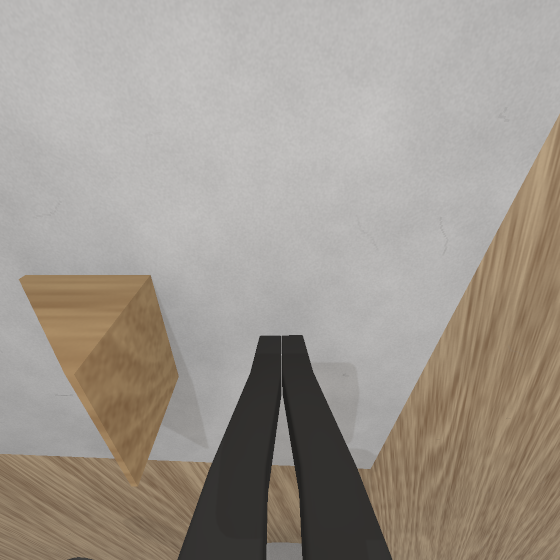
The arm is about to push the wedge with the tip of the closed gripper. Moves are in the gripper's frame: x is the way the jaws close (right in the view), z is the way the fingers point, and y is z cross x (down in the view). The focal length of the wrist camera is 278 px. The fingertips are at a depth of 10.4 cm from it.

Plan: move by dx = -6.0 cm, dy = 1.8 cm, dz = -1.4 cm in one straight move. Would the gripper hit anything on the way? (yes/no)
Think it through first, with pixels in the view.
Path of the gripper's tip: (281, 346) to (118, 414)
Height above the table: 0.8 cm to 2.3 cm
After 3.6 cm, a finger hits the wedge at (118, 452).
Answer: yes
